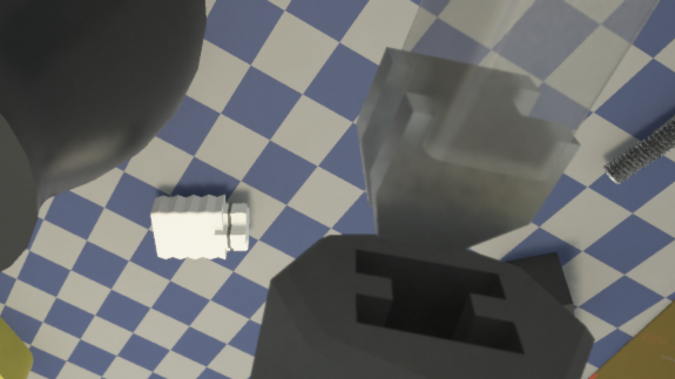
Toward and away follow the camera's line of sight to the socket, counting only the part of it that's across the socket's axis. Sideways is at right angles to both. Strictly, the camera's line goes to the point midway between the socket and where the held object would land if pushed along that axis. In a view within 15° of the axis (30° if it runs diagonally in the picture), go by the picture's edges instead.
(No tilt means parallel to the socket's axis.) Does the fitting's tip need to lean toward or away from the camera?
It needs to lean toward the camera.
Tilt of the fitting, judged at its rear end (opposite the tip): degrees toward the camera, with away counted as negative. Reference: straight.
4.3°
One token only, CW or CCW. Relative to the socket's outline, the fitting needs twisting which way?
CW
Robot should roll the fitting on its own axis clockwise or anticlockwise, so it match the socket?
clockwise
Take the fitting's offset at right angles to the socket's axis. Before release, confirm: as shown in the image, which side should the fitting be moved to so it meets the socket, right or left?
Right
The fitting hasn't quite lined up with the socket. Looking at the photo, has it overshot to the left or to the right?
It has overshot to the left.
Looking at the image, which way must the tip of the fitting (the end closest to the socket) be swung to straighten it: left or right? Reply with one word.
right
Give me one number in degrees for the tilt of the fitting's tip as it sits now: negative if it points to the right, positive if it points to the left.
+7.9°
